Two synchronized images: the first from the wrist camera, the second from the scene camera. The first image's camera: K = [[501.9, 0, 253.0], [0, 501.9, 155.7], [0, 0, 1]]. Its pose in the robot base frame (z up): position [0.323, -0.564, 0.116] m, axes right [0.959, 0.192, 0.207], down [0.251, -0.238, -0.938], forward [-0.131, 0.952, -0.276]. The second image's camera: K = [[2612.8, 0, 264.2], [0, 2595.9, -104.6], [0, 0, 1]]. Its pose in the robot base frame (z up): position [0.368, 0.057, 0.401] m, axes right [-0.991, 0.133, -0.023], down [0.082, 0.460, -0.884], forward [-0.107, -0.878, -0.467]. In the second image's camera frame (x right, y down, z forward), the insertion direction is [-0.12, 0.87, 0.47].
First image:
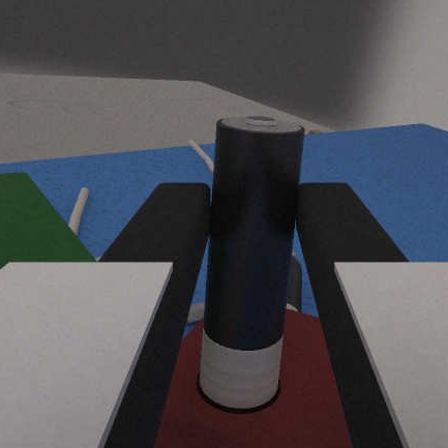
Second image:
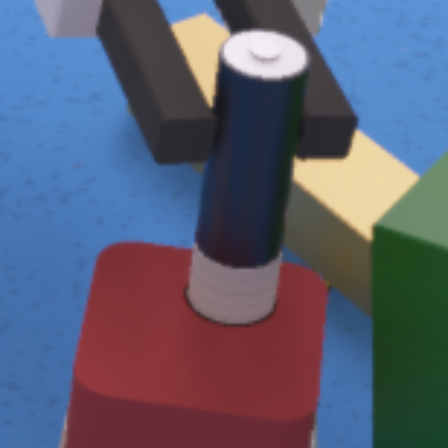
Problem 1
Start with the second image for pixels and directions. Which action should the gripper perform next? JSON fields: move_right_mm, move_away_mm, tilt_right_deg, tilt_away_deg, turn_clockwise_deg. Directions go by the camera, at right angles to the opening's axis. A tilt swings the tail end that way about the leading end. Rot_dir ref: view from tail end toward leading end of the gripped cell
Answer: {"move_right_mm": -0.1, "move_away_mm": 0.3, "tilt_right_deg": 0, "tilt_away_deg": 0, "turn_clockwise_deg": 0}
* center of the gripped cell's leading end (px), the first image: [238, 381]
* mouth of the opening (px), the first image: [238, 383]
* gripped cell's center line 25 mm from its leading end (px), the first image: [246, 296]
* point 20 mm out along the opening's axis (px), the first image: [244, 315]
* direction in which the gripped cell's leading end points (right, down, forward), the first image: [-0.08, 0.97, 0.23]
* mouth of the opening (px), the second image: [230, 297]
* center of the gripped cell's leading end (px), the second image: [231, 297]
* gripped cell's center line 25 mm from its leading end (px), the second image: [242, 213]
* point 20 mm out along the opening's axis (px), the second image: [240, 230]
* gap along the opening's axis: 0.2 mm
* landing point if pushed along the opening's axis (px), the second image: [231, 298]
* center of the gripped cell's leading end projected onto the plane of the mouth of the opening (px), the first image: [238, 382]
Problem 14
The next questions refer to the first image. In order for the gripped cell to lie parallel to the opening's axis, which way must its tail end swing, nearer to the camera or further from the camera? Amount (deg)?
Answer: 0 degrees
